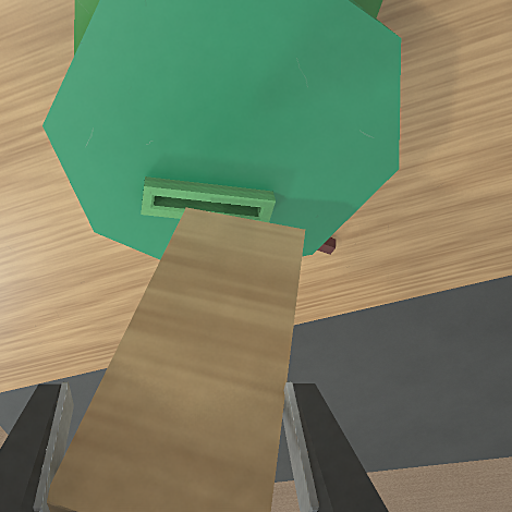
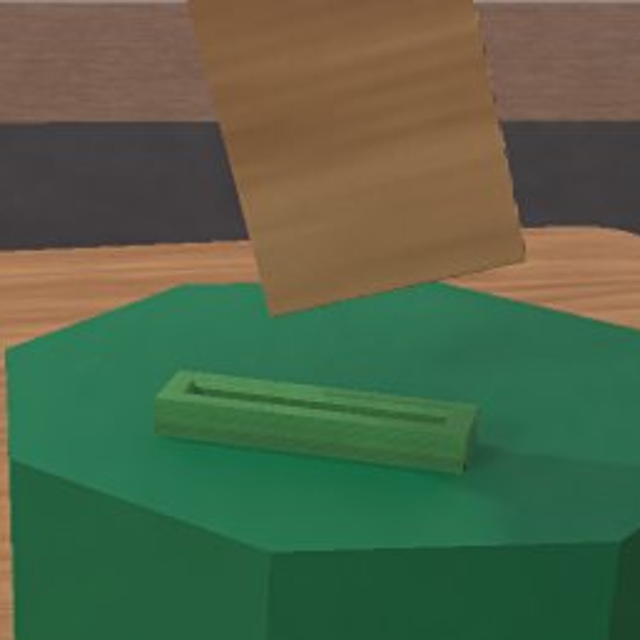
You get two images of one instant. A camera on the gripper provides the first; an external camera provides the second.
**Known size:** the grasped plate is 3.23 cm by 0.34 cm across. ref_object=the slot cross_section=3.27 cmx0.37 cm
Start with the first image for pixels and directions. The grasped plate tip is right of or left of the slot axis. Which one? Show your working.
Tip at (243, 222), slot at (207, 207)
Gap along the axis ≈ 14.0 mm
Pushed straight in, it lands at (238, 192)
Its miss has a component of 32.3 px right
Scale that way ≈ 3.36 px/mm
Offset = 32.3 / 3.36 = 9.6 mm
=> Right
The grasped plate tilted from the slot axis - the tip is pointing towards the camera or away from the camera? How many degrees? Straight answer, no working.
Away, 3°
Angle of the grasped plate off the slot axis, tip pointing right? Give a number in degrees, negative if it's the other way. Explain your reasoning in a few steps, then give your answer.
Tip at (243, 222)
50 mm back along its center line: (194, 383)
If it were straight, that would be at (274, 396)
The difference has a component of 77.0 px left
At about 5.46 px/mm, that's 77.0 / 5.46 = 14.1 mm
Its rear end leans asin(14.1 / 50) = 16° that way, so its tip points right
=> 16
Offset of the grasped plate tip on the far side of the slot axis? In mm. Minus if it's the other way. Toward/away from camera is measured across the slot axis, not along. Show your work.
The first image: tip at (243, 222), slot at (207, 207)
The second image: tip at (397, 286), slot at (316, 401)
Let g be the gap along the axis, d the offset away from the first image's camera, and s the offset to the right in the first image
s ≈ 9.6 mm
In the first image it looks 4.7 mm out along the axis: 0.61 g + 0.79 d - 0.05 s = 4.7
In the second image it looks 14.8 mm out along the axis: 0.93 g - 0.36 d + 0.03 s = 14.8
Solving: g = 14.0 mm, d = -4.2 mm
=> -4.2
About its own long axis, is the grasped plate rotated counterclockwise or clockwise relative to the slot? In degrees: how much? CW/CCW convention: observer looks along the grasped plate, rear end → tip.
Counterclockwise, 7°
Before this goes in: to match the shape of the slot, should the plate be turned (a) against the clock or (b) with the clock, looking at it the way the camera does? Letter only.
b
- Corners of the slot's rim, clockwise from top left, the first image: (154, 196), (261, 208), (259, 218), (153, 206)
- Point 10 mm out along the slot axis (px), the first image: (209, 229)
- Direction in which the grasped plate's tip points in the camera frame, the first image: [0.28, -0.55, 0.79]
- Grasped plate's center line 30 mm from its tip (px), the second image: (341, 48)
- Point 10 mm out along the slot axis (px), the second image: (320, 326)
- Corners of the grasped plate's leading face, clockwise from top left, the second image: (274, 309), (526, 254), (526, 261), (270, 317)
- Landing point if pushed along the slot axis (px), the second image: (389, 390)
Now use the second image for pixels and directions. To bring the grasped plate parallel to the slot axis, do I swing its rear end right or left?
Right
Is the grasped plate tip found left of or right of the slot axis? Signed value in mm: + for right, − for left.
9.1
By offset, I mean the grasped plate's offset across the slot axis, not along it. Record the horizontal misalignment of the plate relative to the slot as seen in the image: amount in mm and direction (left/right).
9.1 mm right
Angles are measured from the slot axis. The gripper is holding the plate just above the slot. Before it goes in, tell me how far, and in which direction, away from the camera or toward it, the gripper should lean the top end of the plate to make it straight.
2 degrees, toward the camera
